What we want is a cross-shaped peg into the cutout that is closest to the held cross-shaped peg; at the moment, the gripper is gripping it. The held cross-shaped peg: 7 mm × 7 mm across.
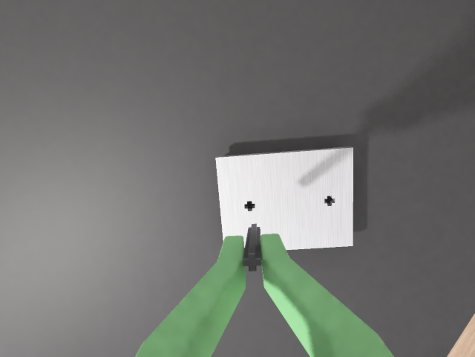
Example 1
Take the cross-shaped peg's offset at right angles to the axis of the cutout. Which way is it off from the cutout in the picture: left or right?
Right
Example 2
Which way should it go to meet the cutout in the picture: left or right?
Left
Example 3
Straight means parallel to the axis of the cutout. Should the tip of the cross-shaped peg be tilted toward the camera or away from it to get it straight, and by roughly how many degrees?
Toward the camera, 12°
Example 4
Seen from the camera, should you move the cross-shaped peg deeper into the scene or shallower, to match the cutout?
Shallower
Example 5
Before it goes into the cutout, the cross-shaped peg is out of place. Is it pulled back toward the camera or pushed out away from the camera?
Pushed out
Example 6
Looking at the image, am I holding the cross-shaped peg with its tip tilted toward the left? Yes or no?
No
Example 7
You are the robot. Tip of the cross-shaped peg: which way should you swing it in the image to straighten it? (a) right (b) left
b
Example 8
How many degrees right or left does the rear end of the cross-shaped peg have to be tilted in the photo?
2° right.
